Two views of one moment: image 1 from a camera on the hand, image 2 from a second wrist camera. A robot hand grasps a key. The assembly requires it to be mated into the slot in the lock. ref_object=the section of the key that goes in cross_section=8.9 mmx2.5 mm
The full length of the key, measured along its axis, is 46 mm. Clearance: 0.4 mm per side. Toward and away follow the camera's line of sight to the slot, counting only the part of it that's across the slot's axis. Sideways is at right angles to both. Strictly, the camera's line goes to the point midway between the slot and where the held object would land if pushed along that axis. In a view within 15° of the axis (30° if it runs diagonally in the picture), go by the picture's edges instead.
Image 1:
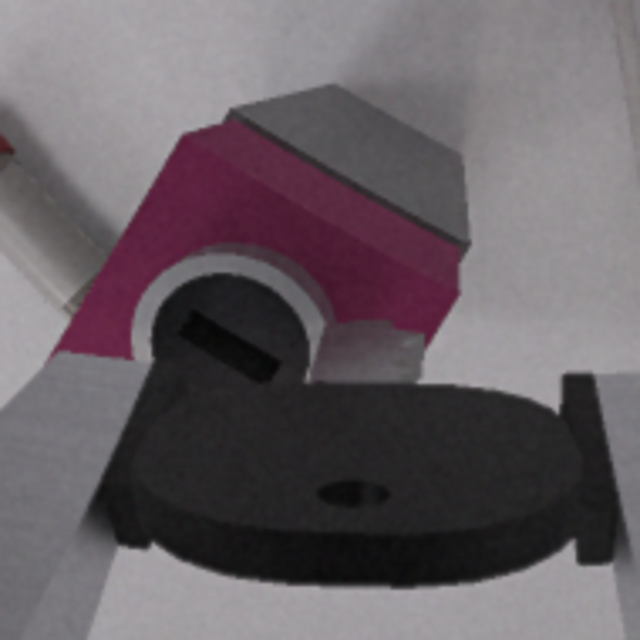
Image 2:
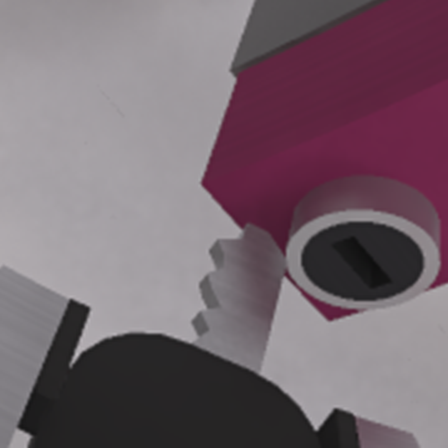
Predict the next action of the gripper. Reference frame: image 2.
Turn the key 30 deg clockwise, as seen from its tail end. Shift the key 13.3 mm to the right and 2.8 mm away from the viewer. Then slide it straight in.
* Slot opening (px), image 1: (229, 348)
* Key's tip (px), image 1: (376, 332)
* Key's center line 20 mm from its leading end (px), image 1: (368, 402)
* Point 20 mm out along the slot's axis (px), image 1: (177, 413)
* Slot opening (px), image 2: (362, 263)
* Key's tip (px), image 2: (253, 233)
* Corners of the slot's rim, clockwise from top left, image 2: (330, 243), (353, 235), (393, 281), (370, 289)
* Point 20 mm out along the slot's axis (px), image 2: (348, 399)
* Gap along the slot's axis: 0.2 mm
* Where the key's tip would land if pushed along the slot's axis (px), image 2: (254, 231)
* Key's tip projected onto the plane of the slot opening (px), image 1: (376, 331)
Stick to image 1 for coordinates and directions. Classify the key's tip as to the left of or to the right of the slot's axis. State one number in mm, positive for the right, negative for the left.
10.9
